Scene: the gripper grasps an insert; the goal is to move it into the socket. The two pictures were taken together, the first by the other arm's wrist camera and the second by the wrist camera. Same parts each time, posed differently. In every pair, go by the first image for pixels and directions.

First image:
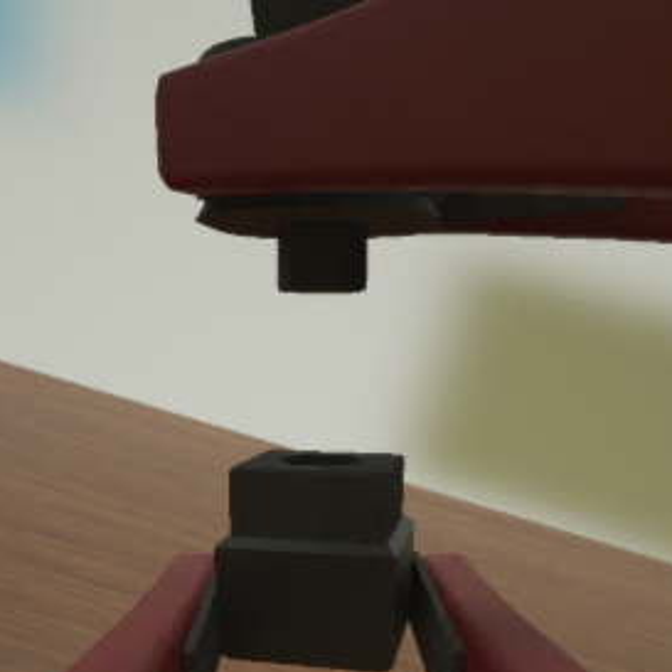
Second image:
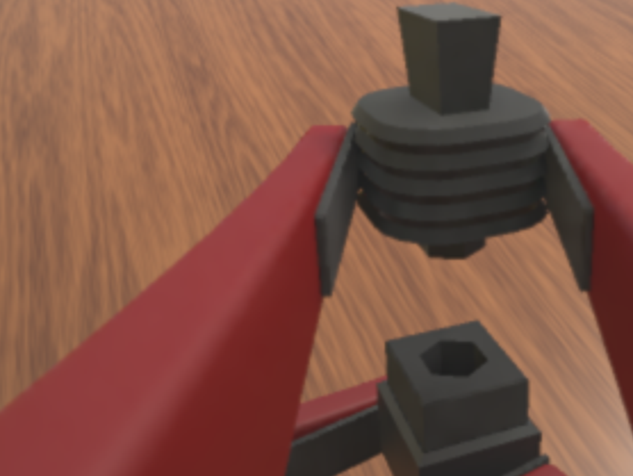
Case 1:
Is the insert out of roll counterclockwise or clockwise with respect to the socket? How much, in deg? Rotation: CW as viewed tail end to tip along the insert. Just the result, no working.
0 degrees
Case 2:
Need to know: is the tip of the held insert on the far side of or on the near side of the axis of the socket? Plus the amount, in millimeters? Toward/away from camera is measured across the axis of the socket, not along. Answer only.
0 mm

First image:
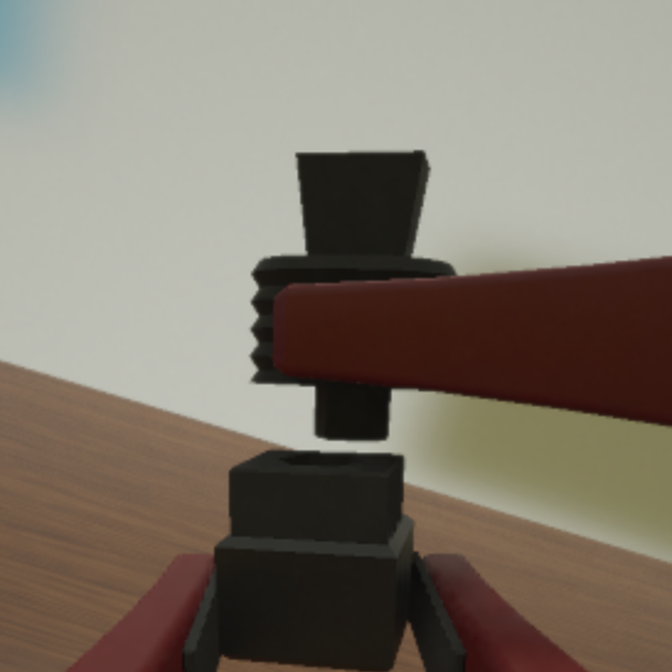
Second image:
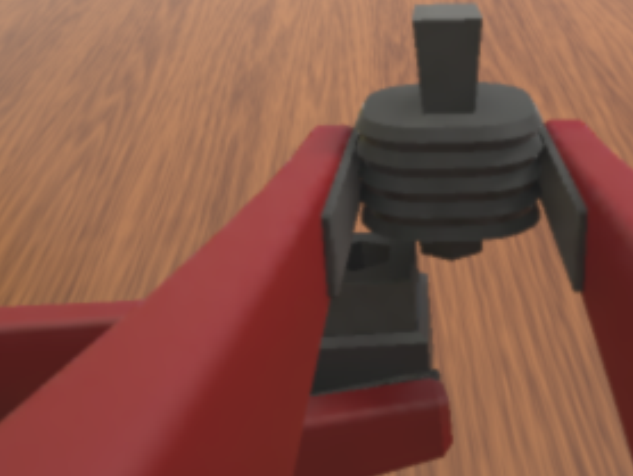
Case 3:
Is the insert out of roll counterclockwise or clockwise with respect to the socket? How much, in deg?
0 degrees
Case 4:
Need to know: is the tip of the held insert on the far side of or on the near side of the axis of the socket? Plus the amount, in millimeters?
14 mm to the far side
